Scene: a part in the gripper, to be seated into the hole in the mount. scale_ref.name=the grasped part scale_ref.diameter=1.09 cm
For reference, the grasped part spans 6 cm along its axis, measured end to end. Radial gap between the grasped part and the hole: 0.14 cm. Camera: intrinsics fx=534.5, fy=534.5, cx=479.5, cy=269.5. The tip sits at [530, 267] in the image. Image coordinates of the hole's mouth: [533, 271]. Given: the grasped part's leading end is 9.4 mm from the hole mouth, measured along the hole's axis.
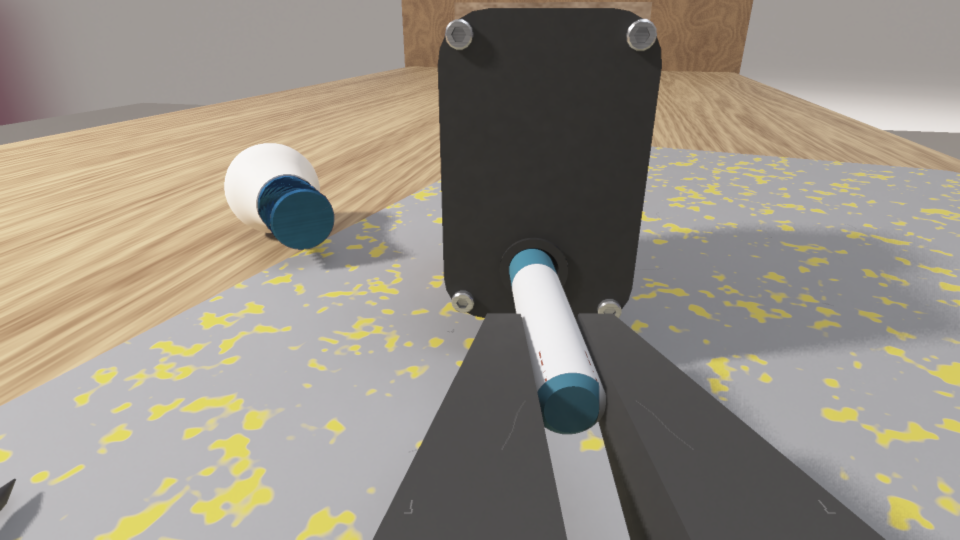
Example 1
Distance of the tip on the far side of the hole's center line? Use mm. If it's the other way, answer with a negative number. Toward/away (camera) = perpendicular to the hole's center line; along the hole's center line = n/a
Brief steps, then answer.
Tip at [530, 267], hole at [533, 271]
Gap along the axis ≈ 9.4 mm
Pushed straight in, it lands at [532, 253]
Its miss has a component of 17.6 px to the near side
Scale that way ≈ 3.4 px/mm
Offset = 17.6 / 3.4 = 5.2 mm
=> -5.2
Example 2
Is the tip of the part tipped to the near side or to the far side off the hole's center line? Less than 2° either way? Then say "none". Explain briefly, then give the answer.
If it were straight, the part would be seen about 24° from end-on
It's seen about 21° from end-on
Its tail end leans 24 - 21 = 3° to the near side, so its tip points to the far side
=> far side
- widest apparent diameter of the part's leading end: 32 px
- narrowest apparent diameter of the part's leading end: 30 px
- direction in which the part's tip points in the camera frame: [-0.01, -0.35, 0.94]
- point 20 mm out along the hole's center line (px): [530, 306]
